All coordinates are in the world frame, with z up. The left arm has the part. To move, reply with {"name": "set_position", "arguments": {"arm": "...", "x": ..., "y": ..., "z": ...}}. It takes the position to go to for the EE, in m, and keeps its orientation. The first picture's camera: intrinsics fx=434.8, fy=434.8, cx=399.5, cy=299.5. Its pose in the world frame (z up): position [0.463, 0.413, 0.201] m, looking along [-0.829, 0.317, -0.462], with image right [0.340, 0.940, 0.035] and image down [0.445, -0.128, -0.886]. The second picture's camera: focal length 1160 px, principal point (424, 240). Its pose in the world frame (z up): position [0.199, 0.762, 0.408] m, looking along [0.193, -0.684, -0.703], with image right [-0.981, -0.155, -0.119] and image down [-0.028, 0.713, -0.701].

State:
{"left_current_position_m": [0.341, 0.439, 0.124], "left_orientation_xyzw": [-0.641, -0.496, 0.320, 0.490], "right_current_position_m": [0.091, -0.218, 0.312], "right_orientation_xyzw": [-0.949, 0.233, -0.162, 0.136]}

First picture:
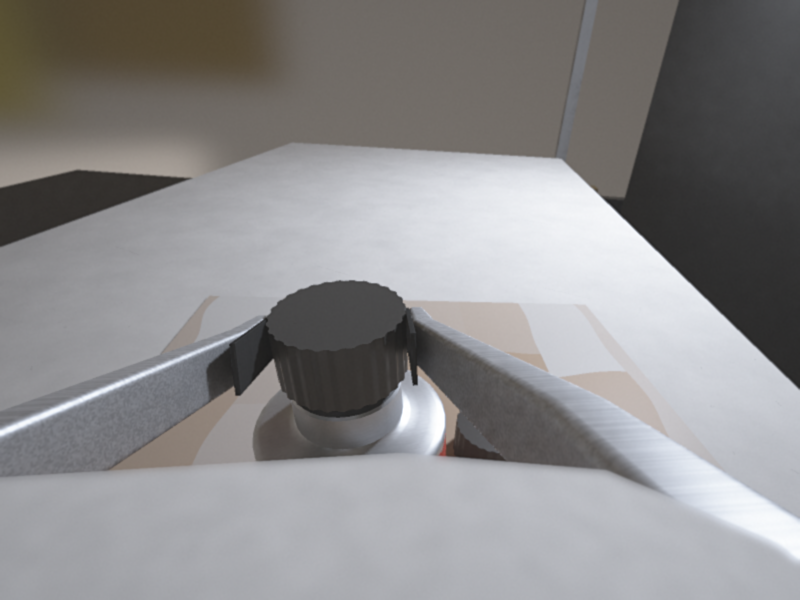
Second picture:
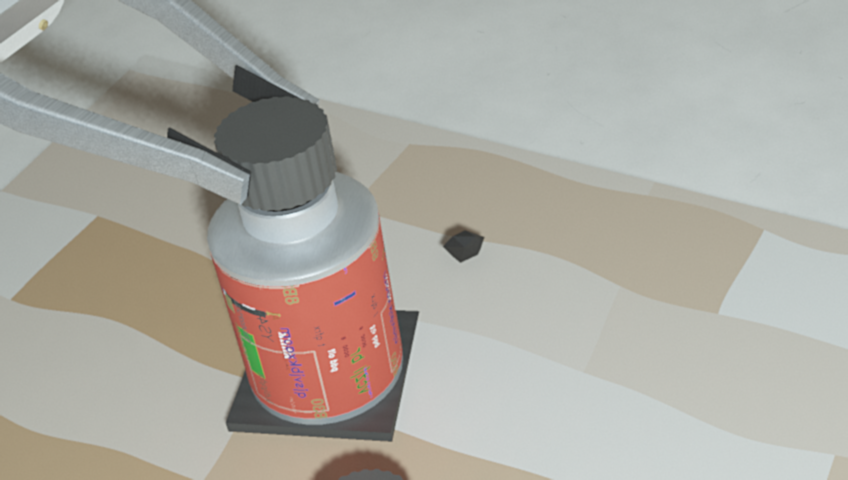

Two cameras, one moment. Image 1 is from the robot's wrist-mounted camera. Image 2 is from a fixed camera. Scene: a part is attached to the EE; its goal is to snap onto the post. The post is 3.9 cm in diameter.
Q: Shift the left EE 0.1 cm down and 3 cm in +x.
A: {"name": "set_position", "arguments": {"arm": "left", "x": 0.371, "y": 0.439, "z": 0.123}}
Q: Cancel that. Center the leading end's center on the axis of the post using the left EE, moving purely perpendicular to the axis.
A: {"name": "set_position", "arguments": {"arm": "left", "x": 0.341, "y": 0.439, "z": 0.124}}
